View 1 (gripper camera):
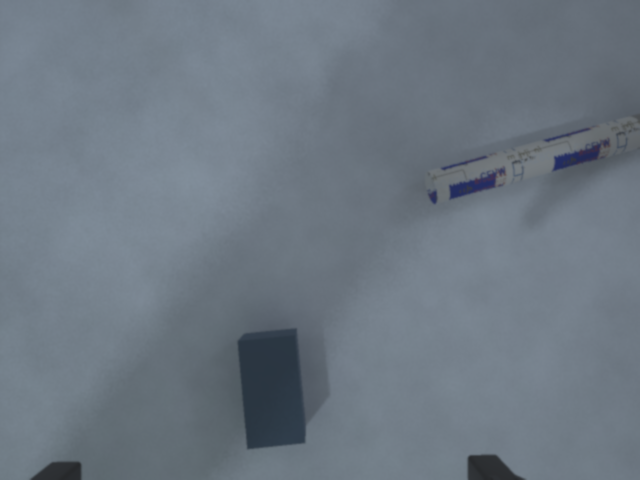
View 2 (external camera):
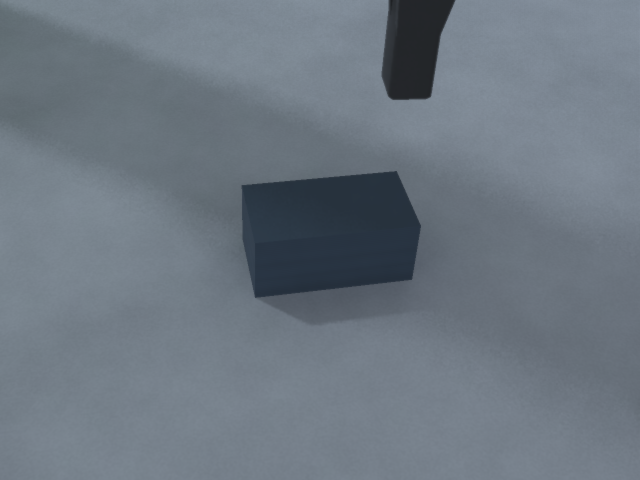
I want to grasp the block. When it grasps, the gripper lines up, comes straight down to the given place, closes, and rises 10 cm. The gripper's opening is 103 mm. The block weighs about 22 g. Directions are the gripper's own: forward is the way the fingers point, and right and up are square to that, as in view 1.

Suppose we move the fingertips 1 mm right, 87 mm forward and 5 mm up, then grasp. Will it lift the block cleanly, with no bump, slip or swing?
Yes

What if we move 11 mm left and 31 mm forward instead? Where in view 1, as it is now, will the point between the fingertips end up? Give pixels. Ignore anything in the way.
(248, 430)

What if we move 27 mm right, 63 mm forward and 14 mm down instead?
(355, 434)

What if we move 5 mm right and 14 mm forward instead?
(296, 449)

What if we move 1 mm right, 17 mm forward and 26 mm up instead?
(284, 358)
